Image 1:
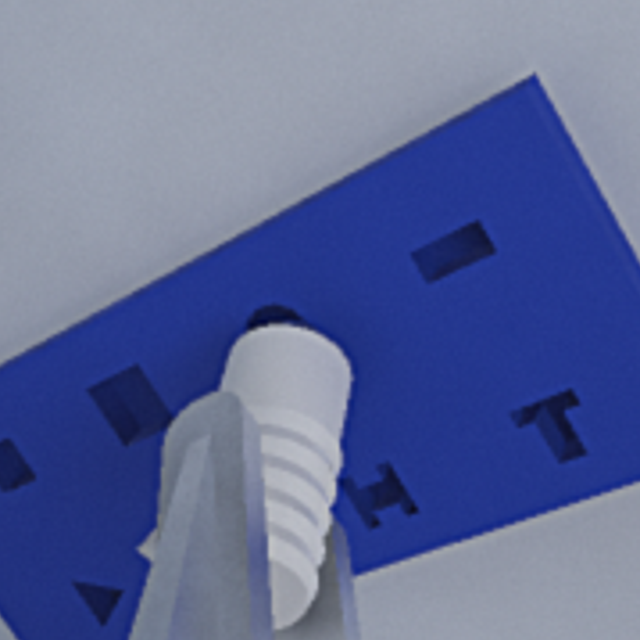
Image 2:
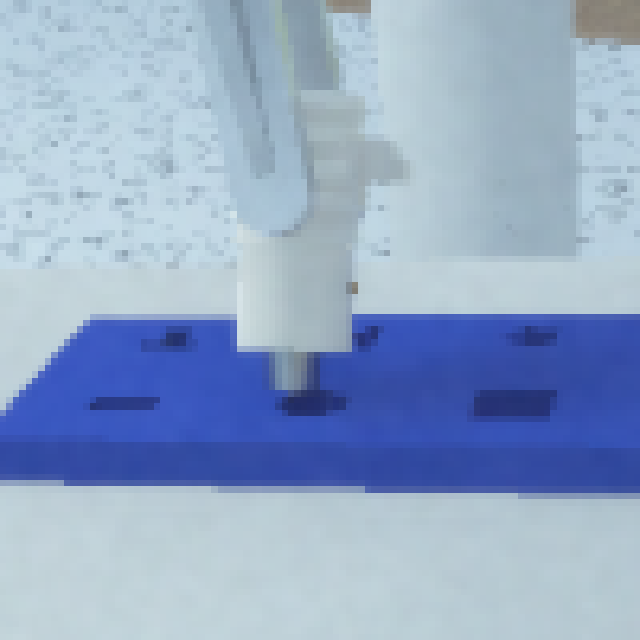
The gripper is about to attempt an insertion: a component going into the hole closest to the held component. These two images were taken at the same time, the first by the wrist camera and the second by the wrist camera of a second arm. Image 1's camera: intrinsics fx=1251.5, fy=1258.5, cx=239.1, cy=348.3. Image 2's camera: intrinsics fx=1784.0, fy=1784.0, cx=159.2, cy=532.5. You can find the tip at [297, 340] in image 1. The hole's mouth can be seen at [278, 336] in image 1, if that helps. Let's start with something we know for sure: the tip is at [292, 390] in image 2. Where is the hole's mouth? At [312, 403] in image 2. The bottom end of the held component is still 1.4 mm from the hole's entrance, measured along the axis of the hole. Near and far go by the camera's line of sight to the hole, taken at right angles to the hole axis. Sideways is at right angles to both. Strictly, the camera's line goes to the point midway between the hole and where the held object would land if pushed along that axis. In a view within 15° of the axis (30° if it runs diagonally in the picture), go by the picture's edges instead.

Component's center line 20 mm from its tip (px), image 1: [271, 448]
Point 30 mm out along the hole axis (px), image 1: [192, 441]
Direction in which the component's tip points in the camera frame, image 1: [0.20, -0.69, 0.70]
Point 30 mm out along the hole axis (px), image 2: [297, 201]
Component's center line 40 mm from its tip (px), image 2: [302, 110]
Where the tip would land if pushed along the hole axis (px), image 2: [293, 400]
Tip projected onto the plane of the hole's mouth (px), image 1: [300, 335]

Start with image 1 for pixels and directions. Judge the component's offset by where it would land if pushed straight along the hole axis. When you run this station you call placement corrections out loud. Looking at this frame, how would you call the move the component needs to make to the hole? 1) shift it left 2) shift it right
1

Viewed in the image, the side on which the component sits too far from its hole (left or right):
Right

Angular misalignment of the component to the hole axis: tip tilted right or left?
Left

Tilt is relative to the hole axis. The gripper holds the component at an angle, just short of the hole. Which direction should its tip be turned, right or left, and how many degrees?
Right, 17 degrees

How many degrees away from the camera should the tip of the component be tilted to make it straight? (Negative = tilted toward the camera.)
10°

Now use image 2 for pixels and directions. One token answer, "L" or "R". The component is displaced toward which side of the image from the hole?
L

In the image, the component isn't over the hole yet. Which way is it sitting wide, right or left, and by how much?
Left, 2.7 mm
